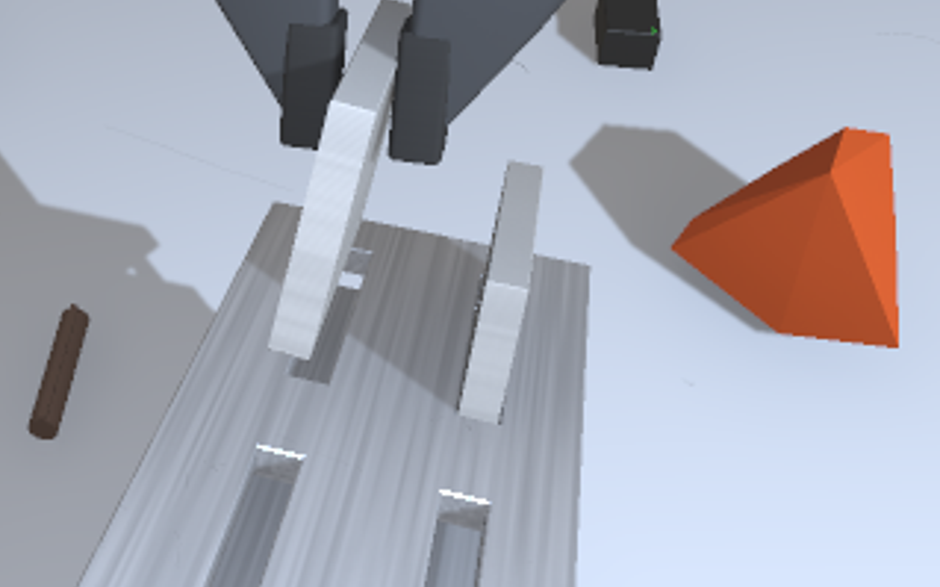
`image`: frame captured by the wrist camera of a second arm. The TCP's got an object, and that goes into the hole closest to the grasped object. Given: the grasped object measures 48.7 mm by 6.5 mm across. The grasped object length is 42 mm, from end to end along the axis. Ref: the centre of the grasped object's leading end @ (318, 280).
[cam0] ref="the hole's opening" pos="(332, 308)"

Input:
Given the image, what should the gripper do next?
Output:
Tilt the object's back end 5.4° left, pivoting on its leading end. Move the object 0.0032 m right and 0.0207 m away from the camera. Then slide it straight in.
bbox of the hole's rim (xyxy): [286, 245, 372, 383]
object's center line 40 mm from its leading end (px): (376, 60)
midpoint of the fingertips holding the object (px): (362, 144)
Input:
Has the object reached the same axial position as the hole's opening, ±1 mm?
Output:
no
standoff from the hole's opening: 0.0171 m
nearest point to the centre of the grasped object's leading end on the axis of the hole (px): (345, 226)
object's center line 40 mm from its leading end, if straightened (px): (352, 54)
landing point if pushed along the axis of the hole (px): (305, 366)
